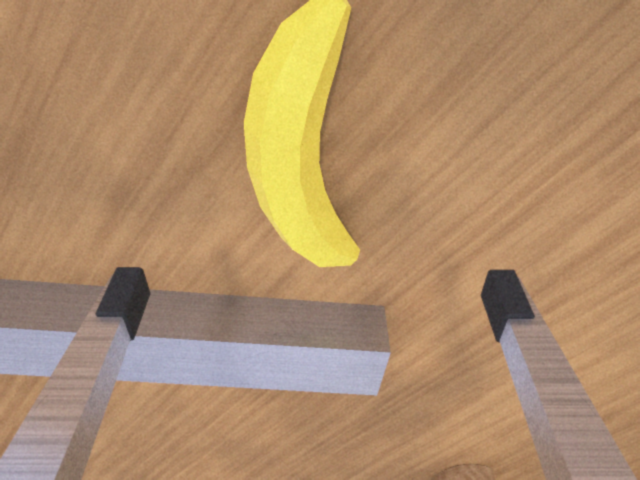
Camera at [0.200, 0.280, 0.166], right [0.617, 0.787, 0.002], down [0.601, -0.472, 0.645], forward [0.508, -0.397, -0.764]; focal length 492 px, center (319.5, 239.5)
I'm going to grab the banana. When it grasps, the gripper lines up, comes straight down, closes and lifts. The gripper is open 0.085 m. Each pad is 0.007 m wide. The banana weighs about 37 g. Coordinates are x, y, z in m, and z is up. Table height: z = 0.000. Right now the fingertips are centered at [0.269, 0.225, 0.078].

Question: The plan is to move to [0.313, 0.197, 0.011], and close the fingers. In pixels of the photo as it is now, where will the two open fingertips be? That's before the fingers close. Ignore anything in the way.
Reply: [230, 255] and [430, 256]

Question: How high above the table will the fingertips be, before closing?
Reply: 0.011 m

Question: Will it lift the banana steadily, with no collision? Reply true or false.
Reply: false

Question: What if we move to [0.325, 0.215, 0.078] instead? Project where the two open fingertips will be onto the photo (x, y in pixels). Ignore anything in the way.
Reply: [268, 391] and [535, 392]

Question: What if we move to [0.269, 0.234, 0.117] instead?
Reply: [123, 412] and [586, 414]

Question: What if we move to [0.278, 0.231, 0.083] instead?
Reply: [188, 305] and [528, 307]
